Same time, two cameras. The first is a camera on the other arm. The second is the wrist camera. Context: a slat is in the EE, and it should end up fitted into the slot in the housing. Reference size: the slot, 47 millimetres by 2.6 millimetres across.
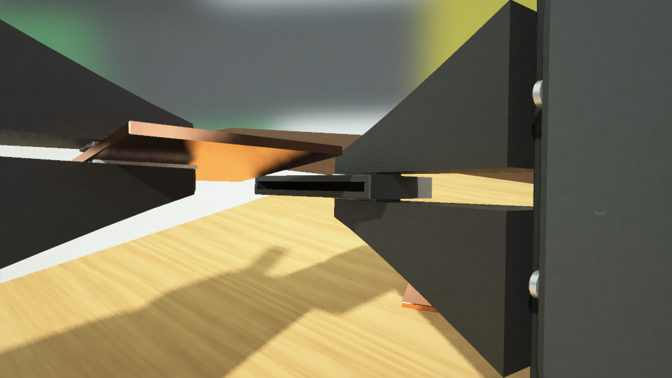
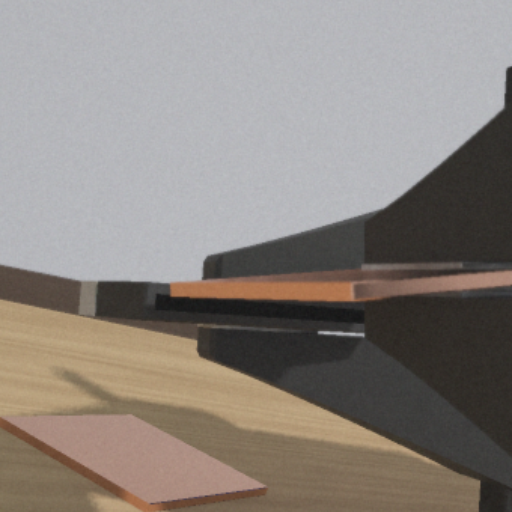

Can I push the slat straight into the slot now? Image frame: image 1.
No. Roll the slat 8° clockwise, as seen from its tail end. Shift the slat 5.4 mm down in the image and 1.1 mm closer to the camera. Then push it straight in.

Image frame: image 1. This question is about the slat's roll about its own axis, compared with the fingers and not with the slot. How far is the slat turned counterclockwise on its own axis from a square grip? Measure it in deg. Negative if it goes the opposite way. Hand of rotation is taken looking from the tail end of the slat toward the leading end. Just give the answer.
4
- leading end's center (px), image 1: x=284, y=166
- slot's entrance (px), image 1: x=303, y=185
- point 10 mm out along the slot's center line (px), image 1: x=276, y=185
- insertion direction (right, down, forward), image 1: [0.70, 0.01, 0.71]
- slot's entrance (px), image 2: x=279, y=310
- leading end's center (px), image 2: x=296, y=279
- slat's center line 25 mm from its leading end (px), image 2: x=383, y=279
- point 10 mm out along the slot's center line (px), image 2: x=309, y=312
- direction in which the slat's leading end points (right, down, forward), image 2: [-0.59, 0.00, 0.81]
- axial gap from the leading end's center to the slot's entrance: 6.5 mm
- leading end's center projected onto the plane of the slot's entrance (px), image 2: x=276, y=279
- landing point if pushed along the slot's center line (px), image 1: x=302, y=167

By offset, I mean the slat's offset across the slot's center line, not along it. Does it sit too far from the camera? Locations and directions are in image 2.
No.
